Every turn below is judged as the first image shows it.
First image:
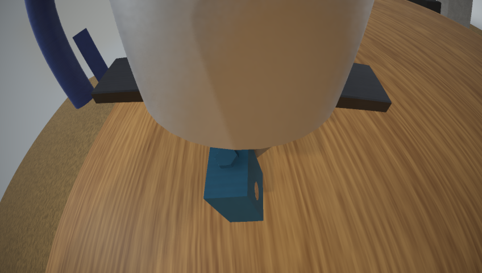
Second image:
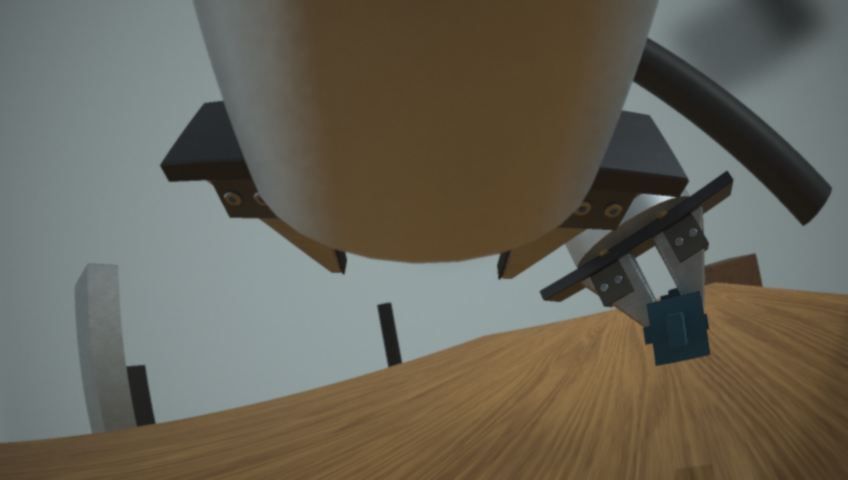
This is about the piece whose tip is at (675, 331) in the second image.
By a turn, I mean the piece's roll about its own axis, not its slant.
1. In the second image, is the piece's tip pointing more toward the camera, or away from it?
Toward
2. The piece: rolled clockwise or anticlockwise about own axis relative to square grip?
Anticlockwise
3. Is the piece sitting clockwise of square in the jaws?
No
